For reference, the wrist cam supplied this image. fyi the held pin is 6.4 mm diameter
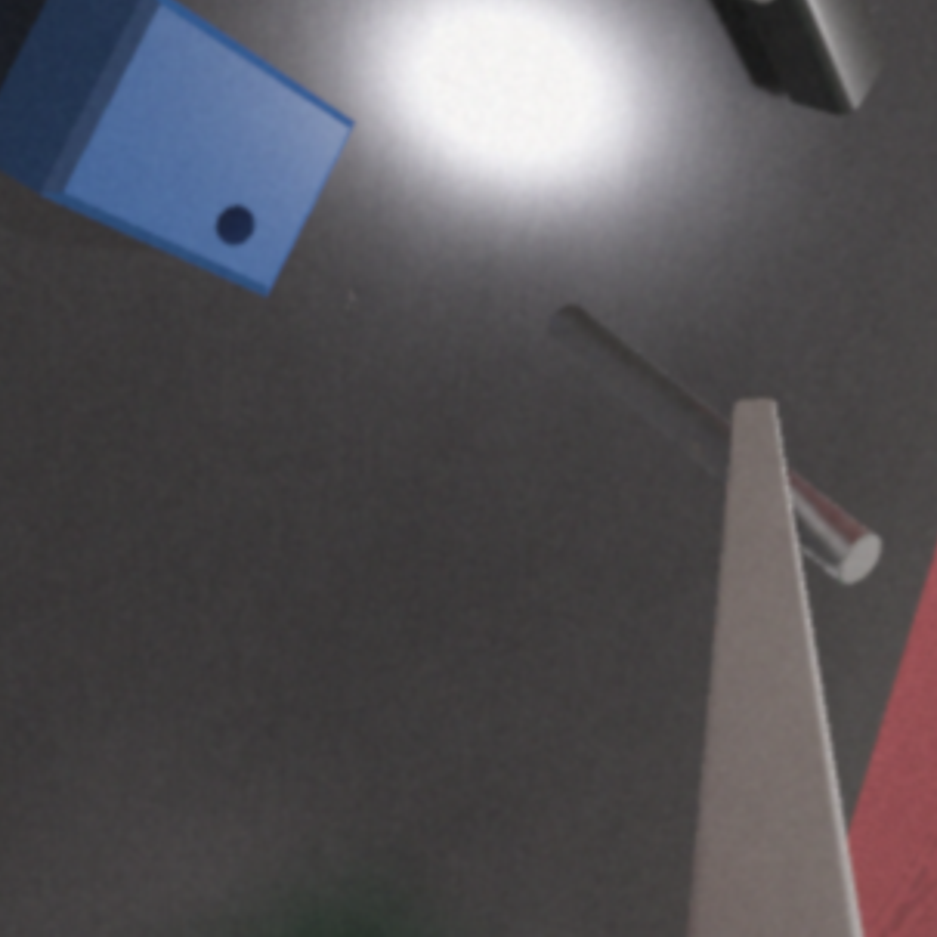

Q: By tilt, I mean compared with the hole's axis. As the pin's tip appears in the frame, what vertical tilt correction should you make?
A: Tip tilted down
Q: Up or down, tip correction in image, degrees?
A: Down 9°
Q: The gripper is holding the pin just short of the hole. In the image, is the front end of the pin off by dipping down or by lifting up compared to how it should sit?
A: up
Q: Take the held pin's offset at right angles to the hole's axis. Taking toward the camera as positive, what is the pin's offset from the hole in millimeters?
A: -5 mm
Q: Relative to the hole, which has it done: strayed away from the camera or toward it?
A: away
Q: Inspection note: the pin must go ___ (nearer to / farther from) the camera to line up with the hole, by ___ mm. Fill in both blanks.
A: Nearer to, 5 mm
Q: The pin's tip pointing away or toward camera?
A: away
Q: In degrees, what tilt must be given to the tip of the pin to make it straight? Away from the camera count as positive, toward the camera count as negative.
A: -7°
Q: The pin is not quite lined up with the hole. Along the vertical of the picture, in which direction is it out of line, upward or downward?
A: Upward
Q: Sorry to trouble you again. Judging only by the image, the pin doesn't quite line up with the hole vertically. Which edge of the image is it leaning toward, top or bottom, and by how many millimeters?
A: Top, 9 mm
